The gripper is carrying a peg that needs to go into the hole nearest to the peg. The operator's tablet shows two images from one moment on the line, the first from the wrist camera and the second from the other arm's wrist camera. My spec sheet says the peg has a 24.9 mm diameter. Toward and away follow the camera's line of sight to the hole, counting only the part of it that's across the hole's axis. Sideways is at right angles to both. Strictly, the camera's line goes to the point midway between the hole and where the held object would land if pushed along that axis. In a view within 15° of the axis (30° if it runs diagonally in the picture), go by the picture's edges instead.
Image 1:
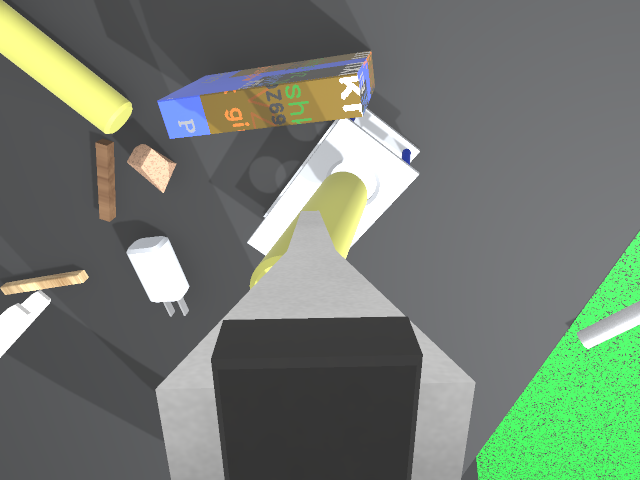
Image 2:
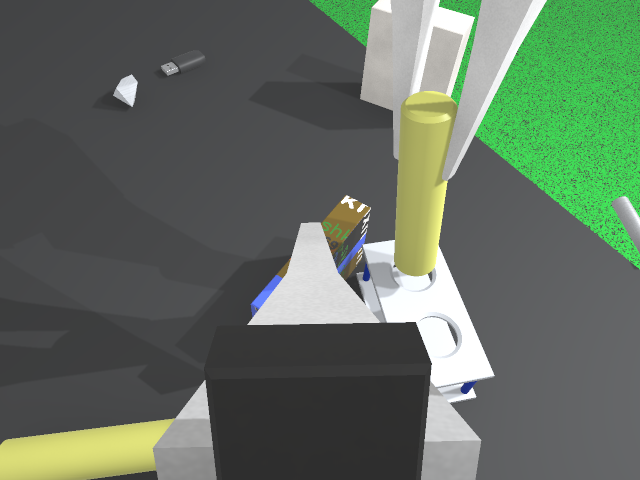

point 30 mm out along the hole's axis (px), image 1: [343, 209]
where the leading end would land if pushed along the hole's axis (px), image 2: [410, 274]
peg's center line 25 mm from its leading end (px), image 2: [417, 233]
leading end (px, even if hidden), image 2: [414, 262]
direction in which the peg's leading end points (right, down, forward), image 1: [0.20, -0.37, 0.91]
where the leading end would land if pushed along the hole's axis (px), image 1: [347, 183]
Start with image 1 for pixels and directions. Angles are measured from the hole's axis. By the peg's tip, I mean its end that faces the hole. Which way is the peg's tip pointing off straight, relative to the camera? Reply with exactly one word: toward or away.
away
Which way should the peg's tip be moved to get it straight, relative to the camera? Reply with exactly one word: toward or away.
toward
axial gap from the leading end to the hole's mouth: 13.4 mm
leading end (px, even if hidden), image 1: [343, 194]
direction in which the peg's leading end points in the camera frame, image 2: [0.08, 0.68, 0.73]
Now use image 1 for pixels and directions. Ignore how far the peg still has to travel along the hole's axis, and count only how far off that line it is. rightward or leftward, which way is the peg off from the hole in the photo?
leftward
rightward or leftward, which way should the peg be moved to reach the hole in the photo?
rightward
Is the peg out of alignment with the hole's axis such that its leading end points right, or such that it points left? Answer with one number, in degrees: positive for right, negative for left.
3
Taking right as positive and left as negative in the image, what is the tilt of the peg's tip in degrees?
3°
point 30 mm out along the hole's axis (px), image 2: [422, 243]
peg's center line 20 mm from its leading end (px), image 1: [337, 206]
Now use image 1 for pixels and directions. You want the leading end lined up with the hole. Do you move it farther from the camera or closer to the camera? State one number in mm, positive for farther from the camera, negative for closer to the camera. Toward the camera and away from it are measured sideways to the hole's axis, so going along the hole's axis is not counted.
-0.7
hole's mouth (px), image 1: [352, 184]
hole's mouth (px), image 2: [412, 271]
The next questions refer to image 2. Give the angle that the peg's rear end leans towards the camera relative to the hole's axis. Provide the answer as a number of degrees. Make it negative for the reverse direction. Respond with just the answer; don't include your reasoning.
-3
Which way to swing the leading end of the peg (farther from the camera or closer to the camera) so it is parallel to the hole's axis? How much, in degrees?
3° farther
